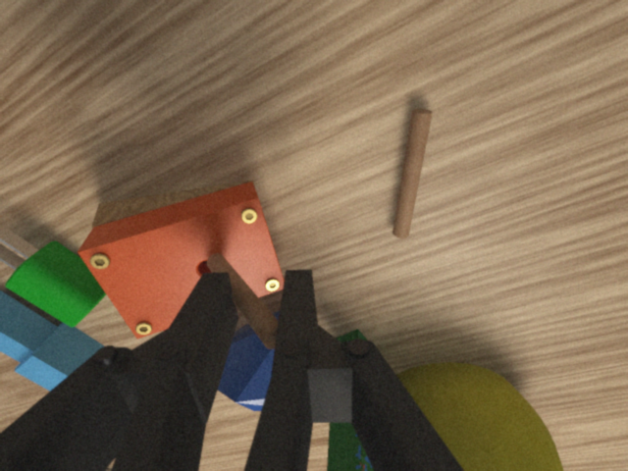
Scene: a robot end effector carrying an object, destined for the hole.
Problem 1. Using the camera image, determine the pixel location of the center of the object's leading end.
(215, 261)
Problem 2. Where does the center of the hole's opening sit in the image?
(207, 269)
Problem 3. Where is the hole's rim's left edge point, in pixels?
(197, 269)
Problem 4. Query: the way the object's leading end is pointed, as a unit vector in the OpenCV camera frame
[-0.55, -0.36, 0.75]
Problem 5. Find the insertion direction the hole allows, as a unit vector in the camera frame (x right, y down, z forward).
[-0.28, -0.45, 0.85]
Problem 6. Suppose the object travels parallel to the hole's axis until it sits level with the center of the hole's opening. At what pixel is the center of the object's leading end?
(215, 259)
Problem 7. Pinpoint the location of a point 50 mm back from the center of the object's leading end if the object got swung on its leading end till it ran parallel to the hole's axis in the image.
(220, 356)
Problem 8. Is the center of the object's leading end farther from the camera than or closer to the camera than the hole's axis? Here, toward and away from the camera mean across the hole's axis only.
closer
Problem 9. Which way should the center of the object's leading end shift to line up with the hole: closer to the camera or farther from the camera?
farther
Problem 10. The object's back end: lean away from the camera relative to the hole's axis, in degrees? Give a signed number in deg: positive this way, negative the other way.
-4
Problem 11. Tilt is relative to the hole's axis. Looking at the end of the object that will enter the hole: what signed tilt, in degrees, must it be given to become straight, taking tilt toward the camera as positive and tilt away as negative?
4°
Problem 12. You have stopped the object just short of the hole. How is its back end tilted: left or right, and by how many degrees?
Right, 17°
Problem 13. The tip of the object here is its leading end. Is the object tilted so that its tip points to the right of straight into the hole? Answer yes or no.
no
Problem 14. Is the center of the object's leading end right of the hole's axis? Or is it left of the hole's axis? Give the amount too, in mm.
right, 3.2 mm
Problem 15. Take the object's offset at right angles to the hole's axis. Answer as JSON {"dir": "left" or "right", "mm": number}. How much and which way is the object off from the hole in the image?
{"dir": "right", "mm": 3.2}
